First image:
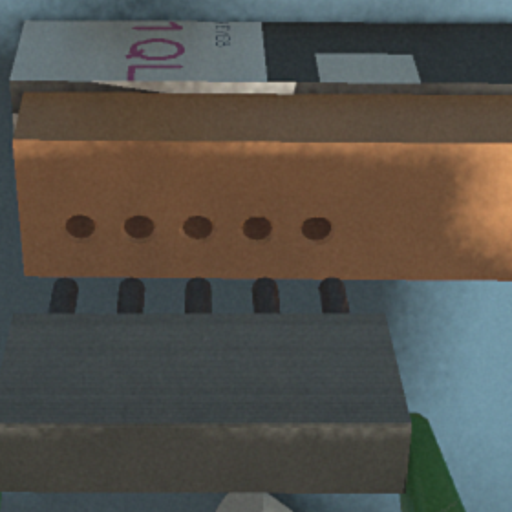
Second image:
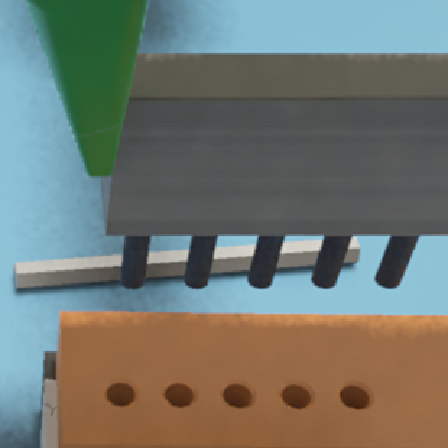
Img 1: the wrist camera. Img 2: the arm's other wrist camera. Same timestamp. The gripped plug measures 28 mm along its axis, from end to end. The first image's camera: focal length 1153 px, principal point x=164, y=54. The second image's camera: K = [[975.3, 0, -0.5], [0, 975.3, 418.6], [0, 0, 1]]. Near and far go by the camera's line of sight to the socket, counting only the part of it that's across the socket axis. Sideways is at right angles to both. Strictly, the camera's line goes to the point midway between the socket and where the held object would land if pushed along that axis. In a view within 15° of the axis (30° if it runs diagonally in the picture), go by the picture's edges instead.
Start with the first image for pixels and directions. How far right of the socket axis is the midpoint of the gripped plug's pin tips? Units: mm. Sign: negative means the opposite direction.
0.0
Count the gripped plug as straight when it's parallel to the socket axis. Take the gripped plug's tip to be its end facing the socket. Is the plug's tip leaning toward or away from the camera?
It's leaning away from the camera.
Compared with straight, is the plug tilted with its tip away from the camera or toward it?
It's tilted with its tip away from the camera.
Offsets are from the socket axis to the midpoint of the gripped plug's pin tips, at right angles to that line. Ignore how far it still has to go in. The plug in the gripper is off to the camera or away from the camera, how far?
To the camera, 5.0 mm.
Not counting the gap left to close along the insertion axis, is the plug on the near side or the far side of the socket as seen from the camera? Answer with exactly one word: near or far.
near
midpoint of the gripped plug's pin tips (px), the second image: x=259, y=280
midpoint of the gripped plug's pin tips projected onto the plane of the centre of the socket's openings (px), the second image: x=233, y=364
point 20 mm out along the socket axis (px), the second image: x=271, y=295
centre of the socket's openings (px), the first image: x=198, y=229
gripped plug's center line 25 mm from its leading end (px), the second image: x=306, y=102
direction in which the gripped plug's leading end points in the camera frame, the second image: [0.00, 0.65, 0.76]
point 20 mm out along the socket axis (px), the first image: x=198, y=336
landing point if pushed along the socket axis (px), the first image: x=197, y=200
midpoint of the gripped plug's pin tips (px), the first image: x=198, y=287
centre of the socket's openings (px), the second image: x=238, y=393
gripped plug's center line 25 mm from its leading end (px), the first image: x=199, y=437
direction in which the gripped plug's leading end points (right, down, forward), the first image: [0.02, -0.42, 0.91]
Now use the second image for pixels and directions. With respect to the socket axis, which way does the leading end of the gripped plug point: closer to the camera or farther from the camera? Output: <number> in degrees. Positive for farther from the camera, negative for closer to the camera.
-5
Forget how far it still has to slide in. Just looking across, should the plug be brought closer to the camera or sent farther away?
closer
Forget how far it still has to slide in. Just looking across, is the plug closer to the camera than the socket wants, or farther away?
farther away
